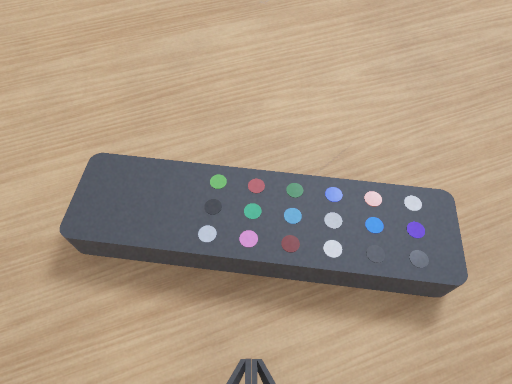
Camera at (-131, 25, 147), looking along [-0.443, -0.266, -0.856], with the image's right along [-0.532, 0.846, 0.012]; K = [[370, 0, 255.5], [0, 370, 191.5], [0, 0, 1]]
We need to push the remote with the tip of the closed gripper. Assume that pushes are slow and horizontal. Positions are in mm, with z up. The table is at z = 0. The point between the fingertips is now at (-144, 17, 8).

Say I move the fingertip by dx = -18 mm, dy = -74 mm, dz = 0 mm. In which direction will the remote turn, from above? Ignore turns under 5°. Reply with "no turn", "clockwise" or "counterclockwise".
clockwise

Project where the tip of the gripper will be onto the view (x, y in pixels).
(124, 220)
